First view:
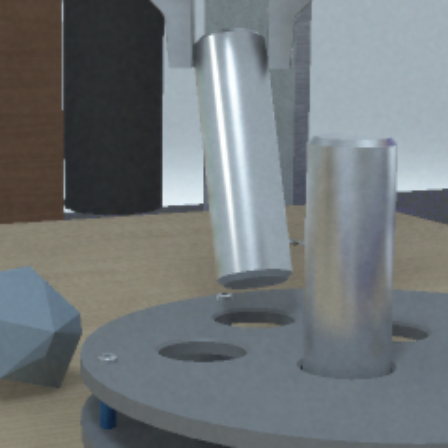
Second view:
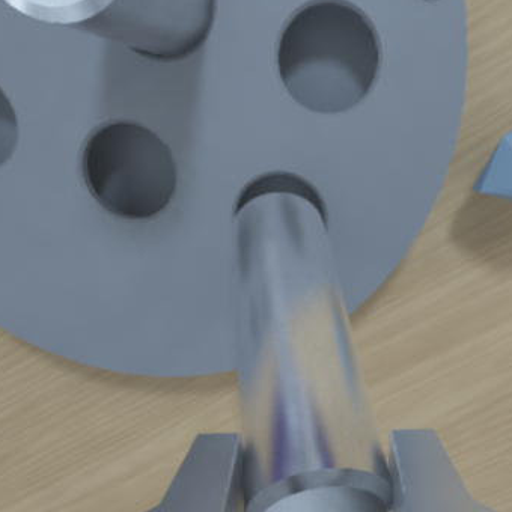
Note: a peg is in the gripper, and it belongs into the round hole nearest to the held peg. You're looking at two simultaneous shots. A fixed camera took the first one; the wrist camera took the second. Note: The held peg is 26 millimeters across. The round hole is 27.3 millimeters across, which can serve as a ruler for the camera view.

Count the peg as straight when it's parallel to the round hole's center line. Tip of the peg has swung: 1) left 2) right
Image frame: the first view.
2

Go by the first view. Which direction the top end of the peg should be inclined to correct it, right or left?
It should be inclined to the right.

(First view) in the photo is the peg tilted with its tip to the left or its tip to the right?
right

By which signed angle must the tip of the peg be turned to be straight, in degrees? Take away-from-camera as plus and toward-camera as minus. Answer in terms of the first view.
+22°
